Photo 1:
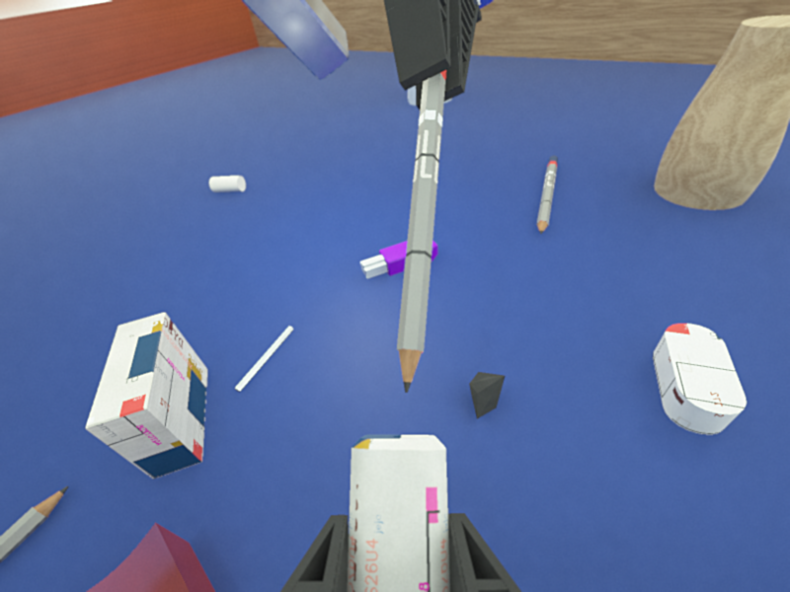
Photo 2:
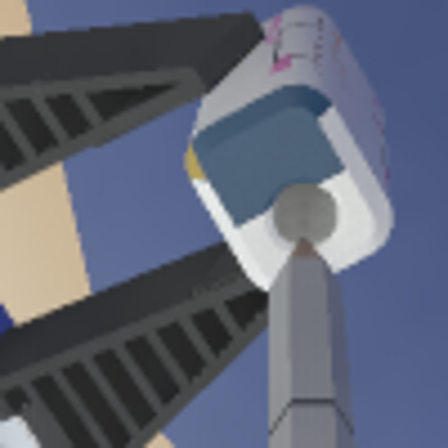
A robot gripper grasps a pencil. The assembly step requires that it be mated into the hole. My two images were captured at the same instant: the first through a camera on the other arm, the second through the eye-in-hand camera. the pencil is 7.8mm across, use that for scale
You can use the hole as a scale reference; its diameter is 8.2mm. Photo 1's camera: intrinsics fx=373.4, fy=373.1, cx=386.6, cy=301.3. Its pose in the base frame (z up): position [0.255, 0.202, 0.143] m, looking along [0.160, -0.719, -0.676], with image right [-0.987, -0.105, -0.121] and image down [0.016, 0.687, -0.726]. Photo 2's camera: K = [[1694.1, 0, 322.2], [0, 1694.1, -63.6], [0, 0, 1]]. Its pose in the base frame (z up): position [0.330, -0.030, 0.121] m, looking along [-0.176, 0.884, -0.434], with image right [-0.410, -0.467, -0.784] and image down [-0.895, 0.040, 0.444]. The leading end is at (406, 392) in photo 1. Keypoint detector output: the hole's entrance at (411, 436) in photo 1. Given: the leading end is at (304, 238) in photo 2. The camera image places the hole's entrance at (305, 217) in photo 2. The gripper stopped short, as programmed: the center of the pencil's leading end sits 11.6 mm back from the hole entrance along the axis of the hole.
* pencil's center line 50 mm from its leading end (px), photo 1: (420, 229)
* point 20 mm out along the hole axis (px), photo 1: (410, 362)
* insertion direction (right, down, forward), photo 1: [-0.01, 0.96, -0.27]
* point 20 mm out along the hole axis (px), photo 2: (301, 279)
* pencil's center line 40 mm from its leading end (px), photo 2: (311, 429)
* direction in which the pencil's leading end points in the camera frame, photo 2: [-0.03, -0.26, 0.96]
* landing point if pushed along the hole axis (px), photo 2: (306, 205)
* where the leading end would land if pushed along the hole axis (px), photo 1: (406, 436)
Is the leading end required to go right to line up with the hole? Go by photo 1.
yes
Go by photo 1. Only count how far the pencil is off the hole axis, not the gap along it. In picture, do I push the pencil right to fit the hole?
Yes
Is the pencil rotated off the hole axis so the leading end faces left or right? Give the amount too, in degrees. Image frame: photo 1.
left, 6°
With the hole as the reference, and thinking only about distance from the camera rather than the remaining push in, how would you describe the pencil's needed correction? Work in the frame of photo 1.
Closer to the camera
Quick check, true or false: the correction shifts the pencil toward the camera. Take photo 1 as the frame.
True
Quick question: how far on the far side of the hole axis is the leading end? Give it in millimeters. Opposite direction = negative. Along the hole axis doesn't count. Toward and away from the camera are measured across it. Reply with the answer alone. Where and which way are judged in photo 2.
-1.6
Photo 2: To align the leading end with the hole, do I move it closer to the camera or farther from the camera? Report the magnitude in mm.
farther, 1.6 mm
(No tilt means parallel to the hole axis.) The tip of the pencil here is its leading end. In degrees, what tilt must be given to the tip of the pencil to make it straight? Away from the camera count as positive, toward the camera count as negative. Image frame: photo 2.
+5°
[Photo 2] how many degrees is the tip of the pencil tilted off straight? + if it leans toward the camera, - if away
+5°
